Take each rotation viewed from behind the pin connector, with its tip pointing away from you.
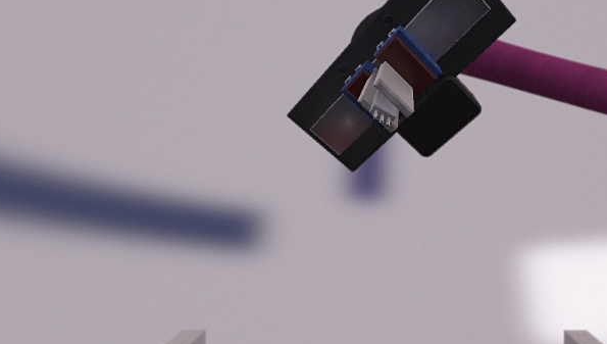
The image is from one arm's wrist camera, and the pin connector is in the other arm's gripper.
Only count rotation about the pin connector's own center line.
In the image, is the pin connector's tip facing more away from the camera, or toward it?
Toward
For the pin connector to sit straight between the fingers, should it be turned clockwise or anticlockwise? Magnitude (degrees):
13 degrees anticlockwise
